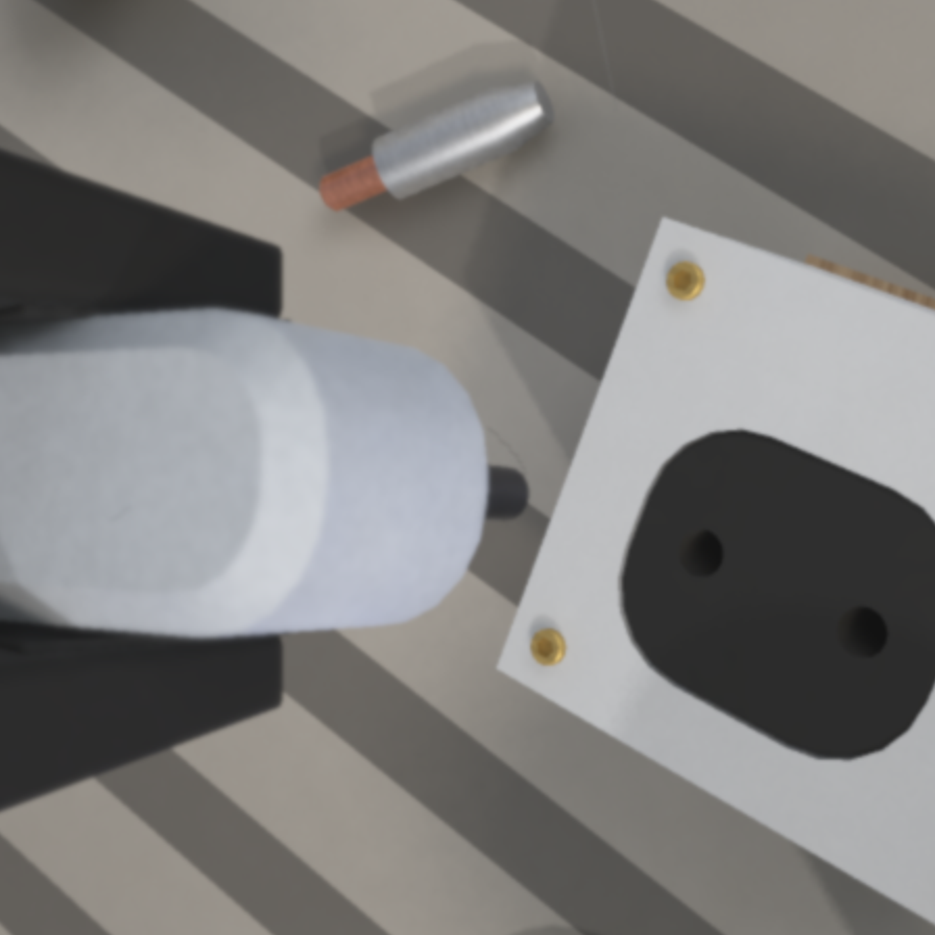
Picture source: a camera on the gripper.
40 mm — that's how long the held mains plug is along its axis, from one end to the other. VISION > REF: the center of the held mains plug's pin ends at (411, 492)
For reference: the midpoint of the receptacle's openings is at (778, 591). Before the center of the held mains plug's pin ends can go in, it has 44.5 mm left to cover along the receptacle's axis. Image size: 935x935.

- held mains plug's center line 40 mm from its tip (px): (44, 468)
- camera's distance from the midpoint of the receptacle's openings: 16.0 cm
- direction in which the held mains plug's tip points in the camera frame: [0.53, 0.06, 0.85]
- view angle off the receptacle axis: 22.2°
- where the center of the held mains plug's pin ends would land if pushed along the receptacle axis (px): (650, 490)
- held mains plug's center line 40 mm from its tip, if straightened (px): (35, 496)

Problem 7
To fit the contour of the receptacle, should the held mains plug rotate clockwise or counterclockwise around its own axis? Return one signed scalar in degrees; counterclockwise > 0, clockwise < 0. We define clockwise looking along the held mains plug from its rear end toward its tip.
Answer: -22.5

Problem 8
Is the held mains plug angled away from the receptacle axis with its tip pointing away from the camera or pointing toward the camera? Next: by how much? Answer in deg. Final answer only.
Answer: away, 1.4°

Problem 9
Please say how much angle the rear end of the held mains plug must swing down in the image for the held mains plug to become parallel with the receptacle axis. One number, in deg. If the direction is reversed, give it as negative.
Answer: 2.3

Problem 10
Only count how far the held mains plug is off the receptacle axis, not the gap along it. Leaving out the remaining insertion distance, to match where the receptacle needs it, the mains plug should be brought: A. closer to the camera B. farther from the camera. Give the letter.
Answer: A

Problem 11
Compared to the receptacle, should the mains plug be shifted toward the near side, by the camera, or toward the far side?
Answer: Toward the near side, 13.7 mm.

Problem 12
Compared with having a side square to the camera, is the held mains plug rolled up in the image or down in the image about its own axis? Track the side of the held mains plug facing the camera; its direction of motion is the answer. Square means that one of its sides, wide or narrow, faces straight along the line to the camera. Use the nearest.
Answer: up

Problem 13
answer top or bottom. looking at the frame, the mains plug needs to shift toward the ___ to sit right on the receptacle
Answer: bottom

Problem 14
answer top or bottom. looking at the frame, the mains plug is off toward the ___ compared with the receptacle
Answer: top
